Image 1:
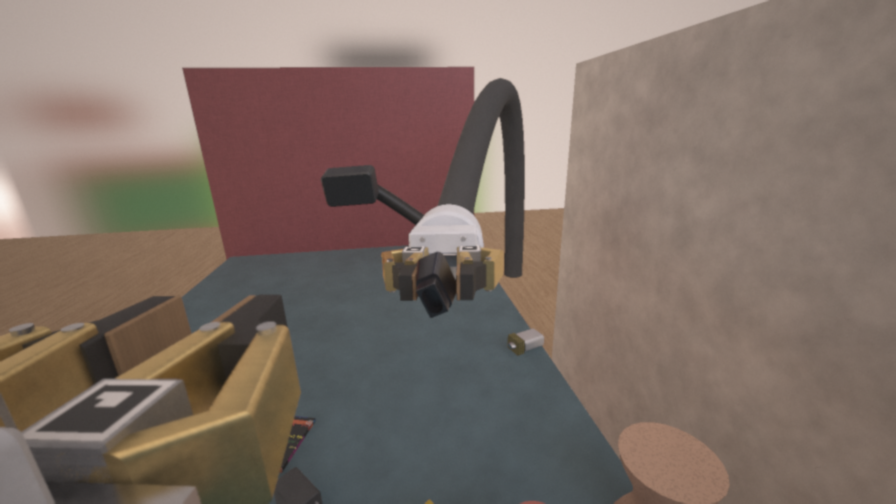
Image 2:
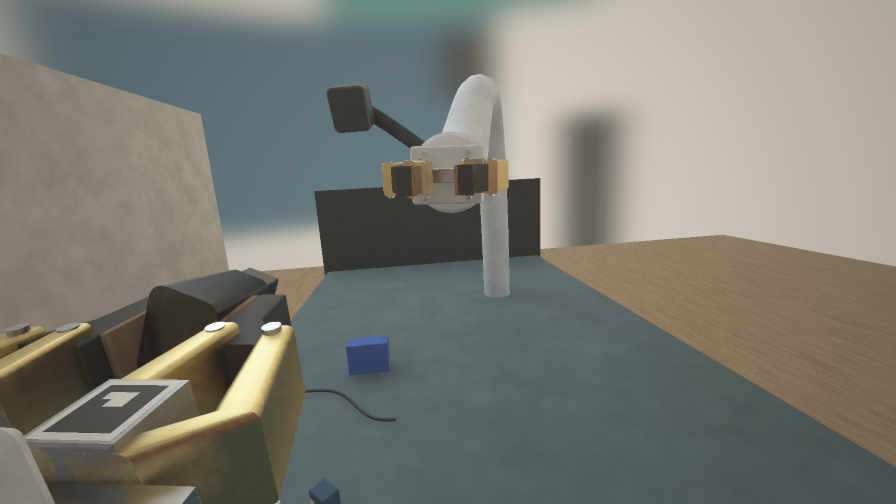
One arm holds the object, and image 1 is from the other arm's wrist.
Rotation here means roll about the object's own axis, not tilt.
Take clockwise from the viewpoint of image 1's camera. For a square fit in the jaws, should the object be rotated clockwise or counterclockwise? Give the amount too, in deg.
clockwise, 23 degrees

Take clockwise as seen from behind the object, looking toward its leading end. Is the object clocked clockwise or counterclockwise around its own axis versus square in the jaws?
clockwise

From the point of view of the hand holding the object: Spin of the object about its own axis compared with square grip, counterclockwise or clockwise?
clockwise
